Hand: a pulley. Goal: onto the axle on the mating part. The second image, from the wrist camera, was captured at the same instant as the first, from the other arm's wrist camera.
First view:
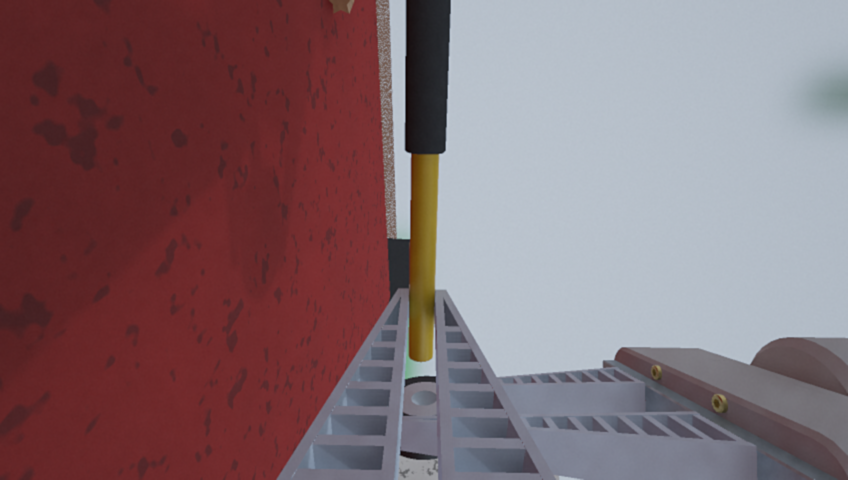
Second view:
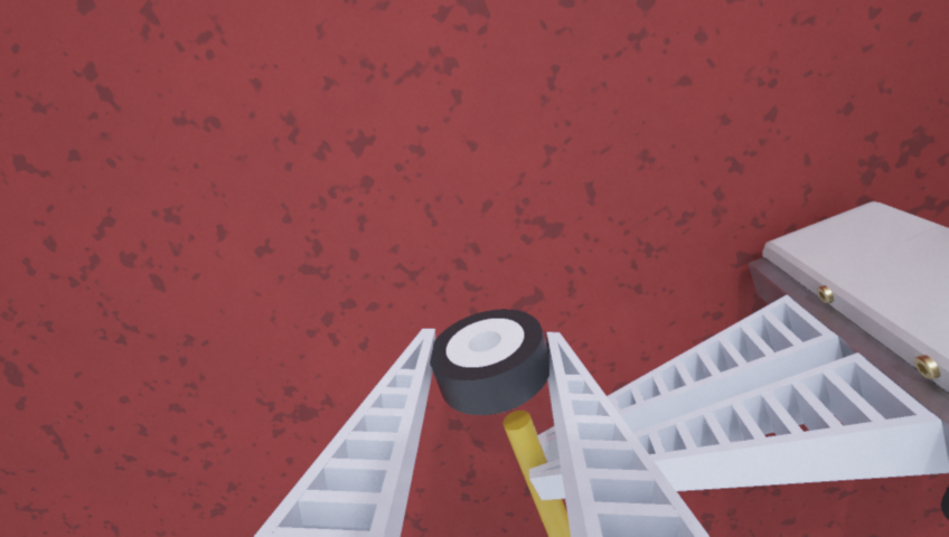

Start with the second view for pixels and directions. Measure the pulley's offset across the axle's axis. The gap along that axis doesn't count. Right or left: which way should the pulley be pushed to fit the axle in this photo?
It should be pushed to the right.
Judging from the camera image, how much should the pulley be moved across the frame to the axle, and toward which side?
1 mm toward the right
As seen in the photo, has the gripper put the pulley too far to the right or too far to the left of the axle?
It has put it too far to the left.
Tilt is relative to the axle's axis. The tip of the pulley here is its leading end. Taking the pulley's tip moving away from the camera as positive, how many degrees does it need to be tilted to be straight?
-5°
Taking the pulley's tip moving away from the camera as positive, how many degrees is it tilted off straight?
5°
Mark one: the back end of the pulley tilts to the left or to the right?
right
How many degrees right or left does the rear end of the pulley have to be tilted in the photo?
4° left.
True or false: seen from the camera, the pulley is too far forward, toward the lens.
True
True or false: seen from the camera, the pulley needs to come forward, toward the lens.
False
